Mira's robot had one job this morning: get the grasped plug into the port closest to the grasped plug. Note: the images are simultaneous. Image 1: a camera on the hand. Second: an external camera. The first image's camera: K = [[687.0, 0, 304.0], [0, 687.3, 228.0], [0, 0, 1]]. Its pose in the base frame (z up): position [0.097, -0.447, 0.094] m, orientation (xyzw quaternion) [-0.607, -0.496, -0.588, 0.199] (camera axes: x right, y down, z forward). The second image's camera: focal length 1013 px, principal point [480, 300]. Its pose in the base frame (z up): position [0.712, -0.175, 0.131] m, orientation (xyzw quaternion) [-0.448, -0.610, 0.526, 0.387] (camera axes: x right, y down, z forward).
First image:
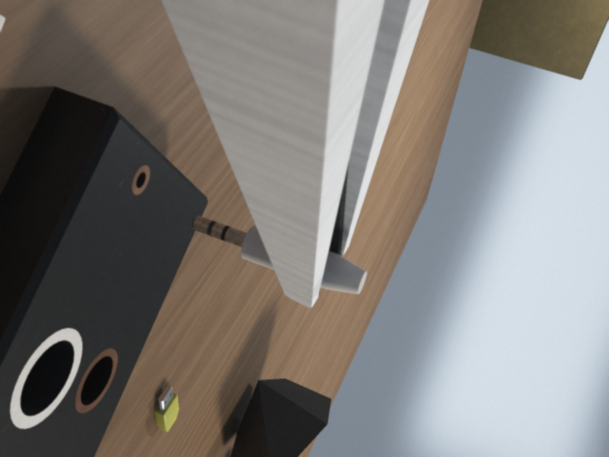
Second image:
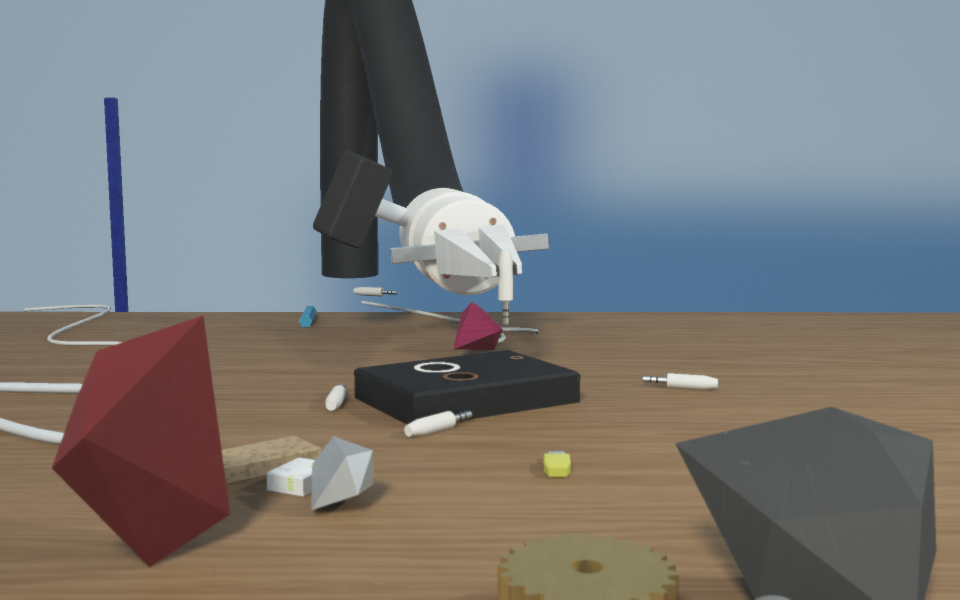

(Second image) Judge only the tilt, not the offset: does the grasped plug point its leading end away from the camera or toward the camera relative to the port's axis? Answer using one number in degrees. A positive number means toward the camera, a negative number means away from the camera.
+2
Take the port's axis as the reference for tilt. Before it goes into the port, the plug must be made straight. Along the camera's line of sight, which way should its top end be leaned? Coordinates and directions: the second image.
Toward the camera
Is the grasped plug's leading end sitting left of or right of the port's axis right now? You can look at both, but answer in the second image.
left
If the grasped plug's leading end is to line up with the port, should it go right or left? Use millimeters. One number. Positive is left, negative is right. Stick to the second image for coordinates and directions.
-6
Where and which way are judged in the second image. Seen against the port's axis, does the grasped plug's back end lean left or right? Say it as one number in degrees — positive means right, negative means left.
0
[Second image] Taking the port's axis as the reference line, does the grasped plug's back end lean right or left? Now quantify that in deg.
0 deg
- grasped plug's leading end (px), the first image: [194, 222]
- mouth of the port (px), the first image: [140, 180]
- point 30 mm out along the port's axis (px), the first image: [252, 222]
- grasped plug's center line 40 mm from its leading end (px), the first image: [358, 281]
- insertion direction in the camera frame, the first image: [-0.91, -0.34, 0.23]
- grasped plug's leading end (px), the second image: [505, 324]
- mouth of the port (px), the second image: [516, 357]
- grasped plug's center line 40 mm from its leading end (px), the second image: [505, 252]
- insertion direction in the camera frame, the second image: [0.00, 0.99, 0.15]
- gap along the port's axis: 18 mm
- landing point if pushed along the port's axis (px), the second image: [505, 357]
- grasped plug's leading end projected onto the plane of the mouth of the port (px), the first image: [126, 195]
